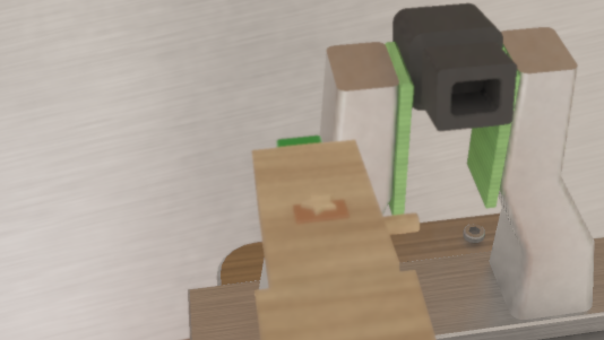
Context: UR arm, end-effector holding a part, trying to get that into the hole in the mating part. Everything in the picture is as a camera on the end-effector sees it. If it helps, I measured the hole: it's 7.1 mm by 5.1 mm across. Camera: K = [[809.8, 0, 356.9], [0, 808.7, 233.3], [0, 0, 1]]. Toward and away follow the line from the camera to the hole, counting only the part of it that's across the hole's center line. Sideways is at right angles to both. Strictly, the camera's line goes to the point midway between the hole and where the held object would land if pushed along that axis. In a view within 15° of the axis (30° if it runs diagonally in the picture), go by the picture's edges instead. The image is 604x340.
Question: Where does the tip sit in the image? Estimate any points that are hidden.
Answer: (299, 149)
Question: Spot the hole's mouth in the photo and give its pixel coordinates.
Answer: (476, 98)
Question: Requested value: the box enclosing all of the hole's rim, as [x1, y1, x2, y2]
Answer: [451, 78, 501, 117]
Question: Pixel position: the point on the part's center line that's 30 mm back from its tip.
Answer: (332, 287)
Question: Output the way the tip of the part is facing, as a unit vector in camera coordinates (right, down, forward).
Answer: [-0.18, -0.58, 0.79]
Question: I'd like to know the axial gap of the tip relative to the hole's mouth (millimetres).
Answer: 0.8 mm
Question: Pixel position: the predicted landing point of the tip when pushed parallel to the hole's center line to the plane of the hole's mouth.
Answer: (298, 146)
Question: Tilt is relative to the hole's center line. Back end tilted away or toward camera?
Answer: away
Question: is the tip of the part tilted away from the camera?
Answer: no
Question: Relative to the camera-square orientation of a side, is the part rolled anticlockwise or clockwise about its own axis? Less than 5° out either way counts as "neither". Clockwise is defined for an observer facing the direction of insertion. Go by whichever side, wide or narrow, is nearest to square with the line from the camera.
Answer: Clockwise
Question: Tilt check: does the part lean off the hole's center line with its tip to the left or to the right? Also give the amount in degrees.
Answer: Right, 1°
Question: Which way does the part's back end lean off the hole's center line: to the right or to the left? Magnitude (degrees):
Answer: Left, 1°
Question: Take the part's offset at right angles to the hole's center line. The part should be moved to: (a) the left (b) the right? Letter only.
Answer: b
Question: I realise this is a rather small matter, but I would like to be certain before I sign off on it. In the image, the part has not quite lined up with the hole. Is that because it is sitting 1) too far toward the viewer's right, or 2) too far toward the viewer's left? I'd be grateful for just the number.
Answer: 2
